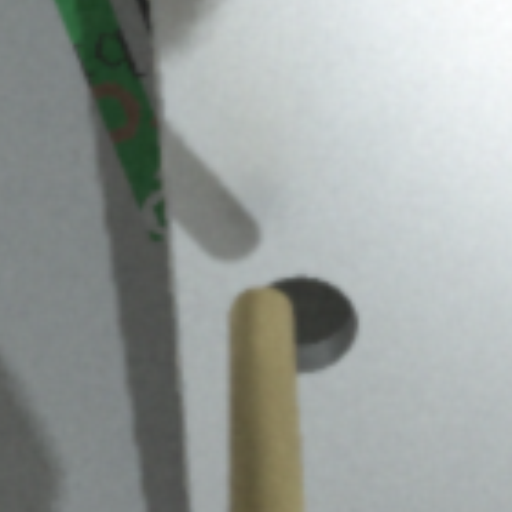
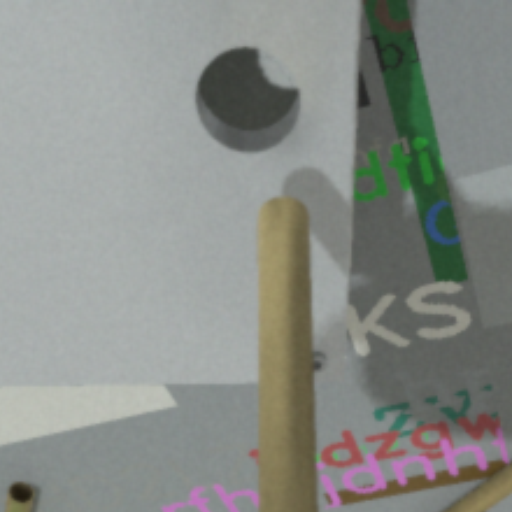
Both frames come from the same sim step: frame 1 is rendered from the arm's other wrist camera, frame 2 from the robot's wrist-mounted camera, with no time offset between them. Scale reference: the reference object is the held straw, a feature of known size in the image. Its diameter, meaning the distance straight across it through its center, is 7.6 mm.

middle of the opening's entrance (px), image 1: (299, 326)
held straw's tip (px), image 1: (261, 315)
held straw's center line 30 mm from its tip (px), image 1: (265, 452)
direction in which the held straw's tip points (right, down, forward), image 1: [-0.03, -0.62, 0.79]
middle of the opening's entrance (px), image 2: (248, 102)
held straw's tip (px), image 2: (283, 217)
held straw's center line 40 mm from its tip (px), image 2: (287, 438)
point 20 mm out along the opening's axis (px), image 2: (246, 182)
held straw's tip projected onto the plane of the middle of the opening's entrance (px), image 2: (282, 170)
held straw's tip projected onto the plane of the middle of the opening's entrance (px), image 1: (259, 257)
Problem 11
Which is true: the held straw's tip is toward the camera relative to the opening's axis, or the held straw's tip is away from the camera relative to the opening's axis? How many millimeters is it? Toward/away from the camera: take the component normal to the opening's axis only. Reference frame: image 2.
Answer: away, 10.3 mm
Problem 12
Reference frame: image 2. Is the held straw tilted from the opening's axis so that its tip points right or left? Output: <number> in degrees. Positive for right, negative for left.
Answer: 0
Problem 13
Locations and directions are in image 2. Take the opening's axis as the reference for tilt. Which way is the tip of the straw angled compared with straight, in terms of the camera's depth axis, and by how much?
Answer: Toward the camera, 8°
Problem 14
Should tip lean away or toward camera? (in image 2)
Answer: away
